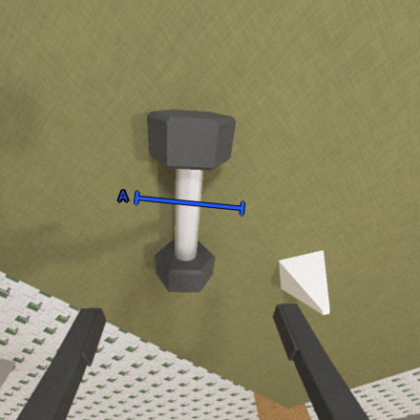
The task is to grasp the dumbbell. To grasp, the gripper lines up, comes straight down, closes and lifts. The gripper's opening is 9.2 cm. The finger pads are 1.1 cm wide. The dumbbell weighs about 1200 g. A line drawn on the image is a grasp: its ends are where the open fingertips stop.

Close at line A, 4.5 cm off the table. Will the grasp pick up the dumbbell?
No
